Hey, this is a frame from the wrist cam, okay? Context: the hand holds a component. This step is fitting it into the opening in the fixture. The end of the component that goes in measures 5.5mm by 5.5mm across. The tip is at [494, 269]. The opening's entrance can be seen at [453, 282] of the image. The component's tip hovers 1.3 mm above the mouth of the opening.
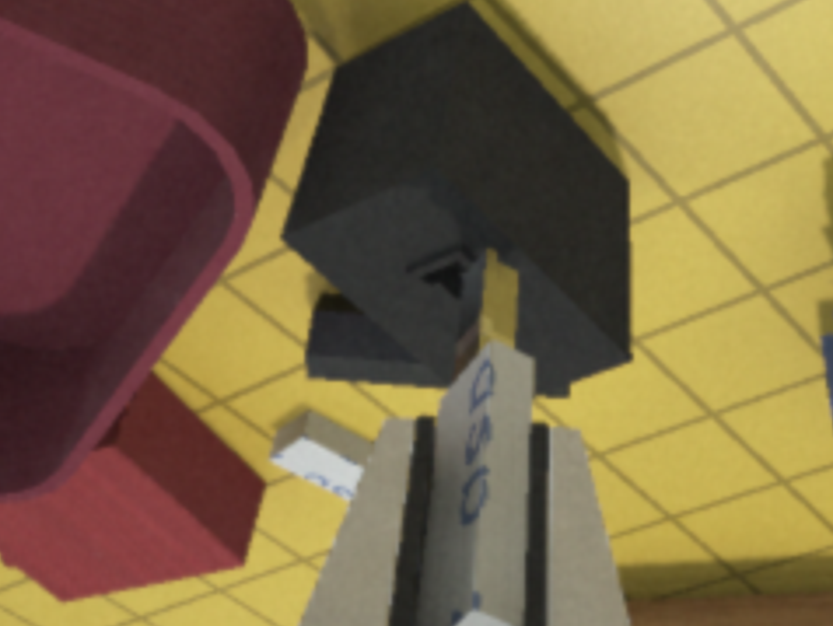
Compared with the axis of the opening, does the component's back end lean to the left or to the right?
right
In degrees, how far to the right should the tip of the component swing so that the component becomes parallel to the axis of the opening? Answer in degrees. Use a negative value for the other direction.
2
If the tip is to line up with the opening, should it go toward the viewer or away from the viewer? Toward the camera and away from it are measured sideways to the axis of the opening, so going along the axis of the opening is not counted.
away
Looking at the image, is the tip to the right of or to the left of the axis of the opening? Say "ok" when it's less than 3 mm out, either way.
right
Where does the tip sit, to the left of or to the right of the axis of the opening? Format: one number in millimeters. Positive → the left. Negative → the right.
-5.0
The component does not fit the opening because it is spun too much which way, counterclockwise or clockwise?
counterclockwise
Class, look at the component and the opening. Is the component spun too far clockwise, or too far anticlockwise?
anticlockwise
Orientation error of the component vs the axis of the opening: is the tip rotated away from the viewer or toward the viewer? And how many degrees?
8° away
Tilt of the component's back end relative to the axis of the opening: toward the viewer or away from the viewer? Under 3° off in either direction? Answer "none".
toward
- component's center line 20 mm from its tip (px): [483, 412]
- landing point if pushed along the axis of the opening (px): [495, 260]
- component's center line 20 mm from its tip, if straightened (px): [476, 428]
